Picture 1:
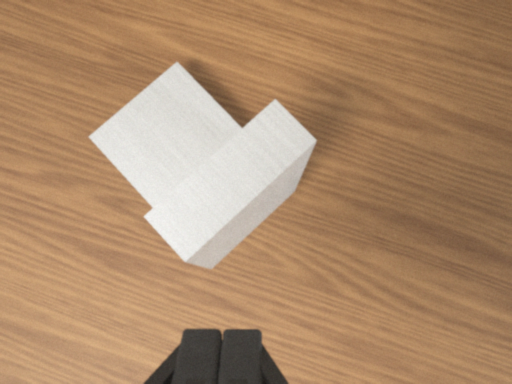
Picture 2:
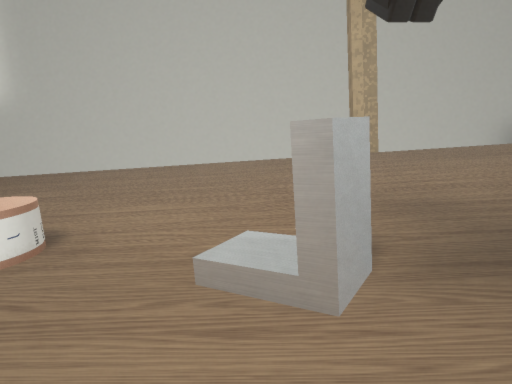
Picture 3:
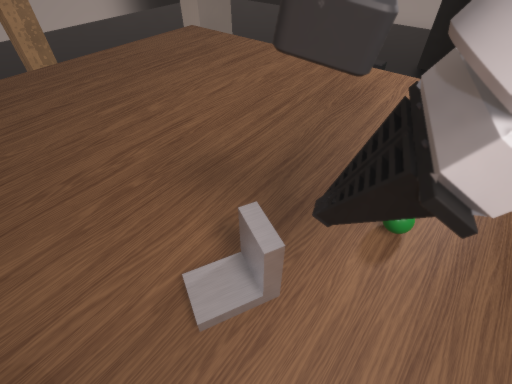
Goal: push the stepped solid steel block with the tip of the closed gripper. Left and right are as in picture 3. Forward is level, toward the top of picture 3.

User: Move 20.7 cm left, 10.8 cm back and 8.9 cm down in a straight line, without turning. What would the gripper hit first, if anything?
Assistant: The can
